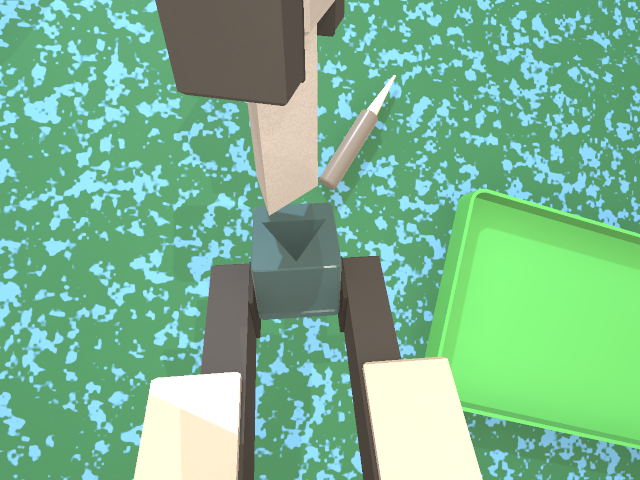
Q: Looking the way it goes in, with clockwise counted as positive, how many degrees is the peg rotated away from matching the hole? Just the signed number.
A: +19
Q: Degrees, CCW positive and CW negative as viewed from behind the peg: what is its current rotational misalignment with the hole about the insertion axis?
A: -19°
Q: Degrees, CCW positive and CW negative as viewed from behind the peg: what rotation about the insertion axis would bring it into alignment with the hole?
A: 19°
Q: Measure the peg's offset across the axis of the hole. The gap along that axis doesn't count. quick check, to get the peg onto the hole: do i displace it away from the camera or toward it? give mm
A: toward the camera, 6.9 mm
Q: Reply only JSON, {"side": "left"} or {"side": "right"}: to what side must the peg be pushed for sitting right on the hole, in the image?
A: {"side": "right"}
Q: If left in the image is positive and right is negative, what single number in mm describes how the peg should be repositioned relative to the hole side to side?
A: -3.1 mm
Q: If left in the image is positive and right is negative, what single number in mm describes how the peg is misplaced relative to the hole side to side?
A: +3.1 mm
